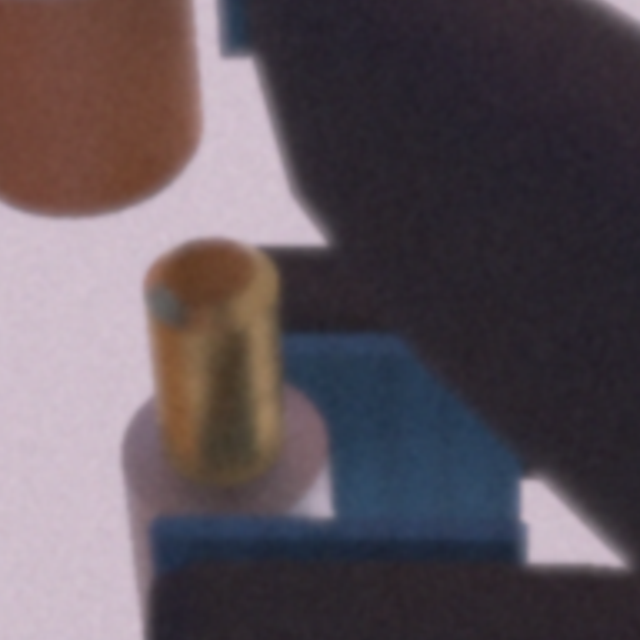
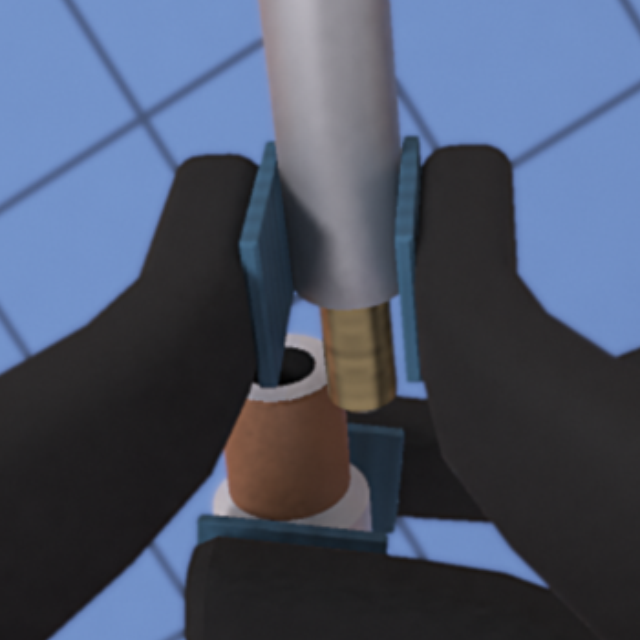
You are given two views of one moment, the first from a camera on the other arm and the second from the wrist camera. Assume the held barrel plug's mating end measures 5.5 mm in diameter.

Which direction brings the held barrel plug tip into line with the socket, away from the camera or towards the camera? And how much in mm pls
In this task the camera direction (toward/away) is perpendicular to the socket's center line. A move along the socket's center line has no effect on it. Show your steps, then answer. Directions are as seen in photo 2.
Photo 2: tip at (364, 399), socket at (278, 366)
Photo 1: tip at (208, 271), socket at (81, 136)
Let g be the gap along the axis, d the offset away from photo 2's camera, and s the offset to the right in photo 2
s ≈ 6.6 mm
In photo 2 it looks -3.3 mm out along the axis: 0.84 g + 0.55 d - 0.02 s = -3.3
In photo 1 it looks 4.5 mm across the axis (right is positive): -0.95 d - 0.3 s = 4.5
Solving: g = 0.7 mm, d = -6.8 mm
=> away, 6.8 mm
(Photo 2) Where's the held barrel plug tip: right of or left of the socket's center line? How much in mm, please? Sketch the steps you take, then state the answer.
Tip at (364, 399), socket at (278, 366)
Gap along the axis ≈ 0.7 mm
Pushed straight in, it lands at (364, 406)
Its miss has a component of 82.7 px right
Scale that way ≈ 12.48 px/mm
Offset = 82.7 / 12.48 = 6.6 mm
=> right, 6.6 mm
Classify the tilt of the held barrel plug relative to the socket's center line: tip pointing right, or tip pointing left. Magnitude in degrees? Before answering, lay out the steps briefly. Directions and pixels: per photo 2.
Tip at (364, 399)
30 mm back along its center line: (328, 40)
If it were straight, that would be at (340, 39)
The difference has a component of 12.1 px left
At about 14.61 px/mm, that's 12.1 / 14.61 = 0.8 mm
Its tail end leans asin(0.8 / 30) = 2° that way, so its tip points right
=> right, 2°
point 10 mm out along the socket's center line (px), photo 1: (100, 301)
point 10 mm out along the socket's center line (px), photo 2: (267, 260)
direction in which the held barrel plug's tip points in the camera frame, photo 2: [0.04, 0.85, 0.53]
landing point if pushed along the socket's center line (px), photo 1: (207, 259)
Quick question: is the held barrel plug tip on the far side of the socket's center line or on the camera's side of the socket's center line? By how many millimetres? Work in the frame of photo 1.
camera's side, 8.2 mm
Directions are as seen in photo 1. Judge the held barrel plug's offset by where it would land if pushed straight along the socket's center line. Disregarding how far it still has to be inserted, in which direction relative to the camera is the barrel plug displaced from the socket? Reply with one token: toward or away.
toward
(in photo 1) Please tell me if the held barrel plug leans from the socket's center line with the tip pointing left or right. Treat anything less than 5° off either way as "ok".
ok
